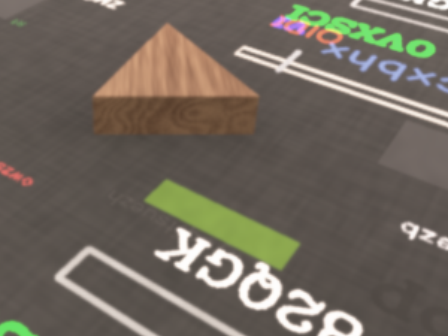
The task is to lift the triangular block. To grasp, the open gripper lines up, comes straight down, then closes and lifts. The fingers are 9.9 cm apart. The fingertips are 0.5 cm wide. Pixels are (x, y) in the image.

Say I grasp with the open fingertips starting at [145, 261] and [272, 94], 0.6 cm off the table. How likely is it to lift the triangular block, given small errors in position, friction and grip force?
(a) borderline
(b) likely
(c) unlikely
c
